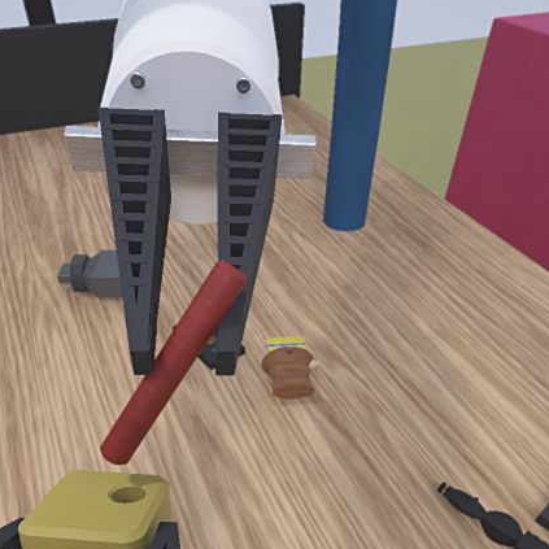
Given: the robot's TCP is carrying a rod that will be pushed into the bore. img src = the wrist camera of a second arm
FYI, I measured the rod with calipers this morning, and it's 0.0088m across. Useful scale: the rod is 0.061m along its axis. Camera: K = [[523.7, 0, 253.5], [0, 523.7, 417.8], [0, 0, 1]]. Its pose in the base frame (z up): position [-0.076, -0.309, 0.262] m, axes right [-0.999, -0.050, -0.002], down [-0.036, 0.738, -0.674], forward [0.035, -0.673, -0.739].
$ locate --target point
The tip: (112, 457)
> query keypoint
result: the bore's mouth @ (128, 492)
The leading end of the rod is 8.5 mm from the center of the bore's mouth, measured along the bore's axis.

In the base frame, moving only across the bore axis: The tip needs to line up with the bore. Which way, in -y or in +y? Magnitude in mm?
3.8 mm +y
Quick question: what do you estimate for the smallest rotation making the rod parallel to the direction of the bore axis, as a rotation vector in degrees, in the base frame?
[-5, 30, 14]
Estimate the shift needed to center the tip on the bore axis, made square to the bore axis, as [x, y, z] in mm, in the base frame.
[-5.0, 3.8, 1.8]
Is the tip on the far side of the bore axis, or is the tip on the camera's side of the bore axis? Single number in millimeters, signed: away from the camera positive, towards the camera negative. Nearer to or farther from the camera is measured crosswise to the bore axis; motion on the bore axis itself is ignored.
+5.6
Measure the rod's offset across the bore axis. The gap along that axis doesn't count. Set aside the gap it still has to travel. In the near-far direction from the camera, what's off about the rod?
It's too far from the camera.
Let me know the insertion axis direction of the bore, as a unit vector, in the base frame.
[0.00, 0.43, -0.90]
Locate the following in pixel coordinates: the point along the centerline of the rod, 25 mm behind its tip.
(158, 385)
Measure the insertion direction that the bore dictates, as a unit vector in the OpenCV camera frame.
[-0.02, 0.92, 0.38]
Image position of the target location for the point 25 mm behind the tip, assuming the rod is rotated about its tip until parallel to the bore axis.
(104, 371)
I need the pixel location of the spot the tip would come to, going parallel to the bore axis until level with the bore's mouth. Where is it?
(114, 484)
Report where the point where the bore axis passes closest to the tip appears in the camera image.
(126, 465)
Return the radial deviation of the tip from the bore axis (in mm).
6.6
